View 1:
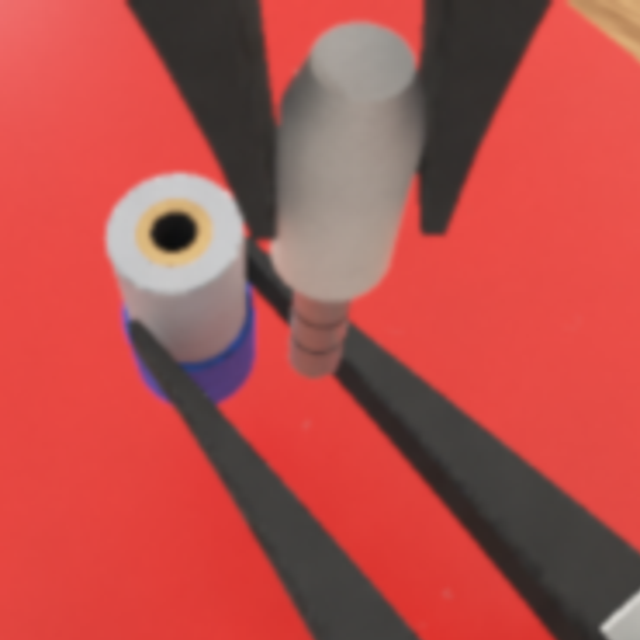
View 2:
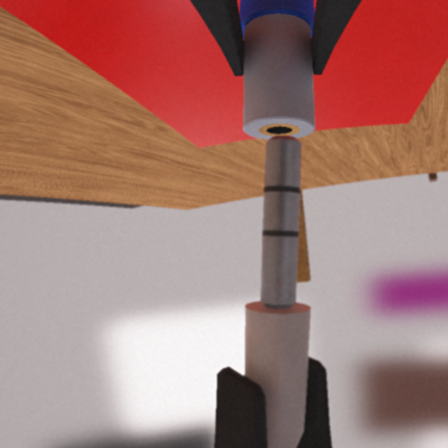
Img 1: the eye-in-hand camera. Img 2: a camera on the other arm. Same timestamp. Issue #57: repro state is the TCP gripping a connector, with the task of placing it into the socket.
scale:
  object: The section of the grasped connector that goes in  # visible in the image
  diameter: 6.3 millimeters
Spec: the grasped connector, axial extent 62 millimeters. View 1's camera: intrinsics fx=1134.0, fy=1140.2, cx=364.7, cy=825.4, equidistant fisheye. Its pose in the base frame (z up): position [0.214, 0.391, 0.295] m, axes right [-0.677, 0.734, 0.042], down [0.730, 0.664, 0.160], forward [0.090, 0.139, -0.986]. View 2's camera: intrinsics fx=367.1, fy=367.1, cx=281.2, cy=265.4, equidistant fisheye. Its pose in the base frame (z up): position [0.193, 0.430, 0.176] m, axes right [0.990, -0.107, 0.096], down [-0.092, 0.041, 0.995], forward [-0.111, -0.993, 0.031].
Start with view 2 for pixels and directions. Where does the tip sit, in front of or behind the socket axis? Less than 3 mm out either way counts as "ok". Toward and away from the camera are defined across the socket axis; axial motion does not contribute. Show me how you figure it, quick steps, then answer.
View 2: tip at [283, 138], socket at [279, 130]
View 1: tip at [313, 358], socket at [174, 232]
Let g be the gap along the axis, d the offset away from view 2's camera, and s the offset to the right in view 2
s ≈ 0.9 mm
In view 2 it looks 1.5 mm out along the axis: 0.95 g + 0.31 d = 1.5
In view 1 it looks -18.6 mm out along the axis: 0.42 g + 0.78 d - 0.46 s = -18.6
Solving: g = 11.1 mm, d = -29.3 mm
=> In front

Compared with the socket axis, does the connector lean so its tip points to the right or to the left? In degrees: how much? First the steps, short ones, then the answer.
Tip at [283, 138]
50 mm back along its center line: [274, 407]
If it were straight, that would be at [288, 411]
The difference has a component of 14.3 px to the left
At about 5.27 px/mm, that's 14.3 / 5.27 = 2.7 mm
Its tail end leans asin(2.7 / 50) = 3° that way, so its tip points to the right
=> Right, 3°

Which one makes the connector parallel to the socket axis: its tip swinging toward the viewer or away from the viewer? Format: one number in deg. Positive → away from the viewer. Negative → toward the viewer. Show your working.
If it were straight, the connector would be seen about 73° from end-on
It's seen about 75° from end-on
Its tail end leans 75 - 73 = 2° away from the viewer, so its tip points toward the viewer
=> 2
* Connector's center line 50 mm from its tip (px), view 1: [349, 141]
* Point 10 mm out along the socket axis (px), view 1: [168, 201]
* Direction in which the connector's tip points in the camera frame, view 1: [-0.10, -0.03, 0.99]
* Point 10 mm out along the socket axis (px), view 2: [280, 166]
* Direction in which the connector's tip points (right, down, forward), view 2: [0.04, -1.00, -0.09]
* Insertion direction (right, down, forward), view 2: [-0.02, -1.00, -0.05]
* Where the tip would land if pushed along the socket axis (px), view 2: [282, 82]
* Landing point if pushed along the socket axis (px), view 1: [309, 383]

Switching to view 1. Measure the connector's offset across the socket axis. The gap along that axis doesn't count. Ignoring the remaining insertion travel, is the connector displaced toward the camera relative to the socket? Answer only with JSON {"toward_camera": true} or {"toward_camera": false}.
{"toward_camera": true}

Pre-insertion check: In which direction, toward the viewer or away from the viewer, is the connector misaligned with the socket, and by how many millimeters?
Toward the viewer, 23.7 mm
